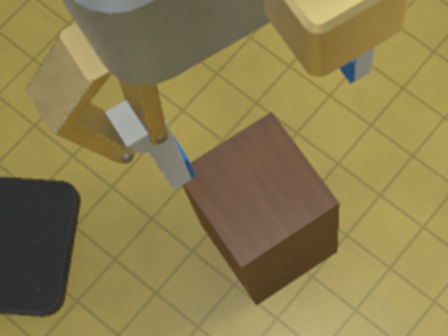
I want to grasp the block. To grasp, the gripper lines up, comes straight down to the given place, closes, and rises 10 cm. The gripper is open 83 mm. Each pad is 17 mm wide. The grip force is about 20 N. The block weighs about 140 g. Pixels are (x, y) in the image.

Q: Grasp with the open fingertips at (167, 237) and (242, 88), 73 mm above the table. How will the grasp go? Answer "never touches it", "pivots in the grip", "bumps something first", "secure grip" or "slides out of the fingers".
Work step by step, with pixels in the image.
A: Way in: clear.
The fingers overlap it by 5 mm from their tips.
They meet a corner or a slope.
That's too steep for friction to hold.
Answer: slides out of the fingers
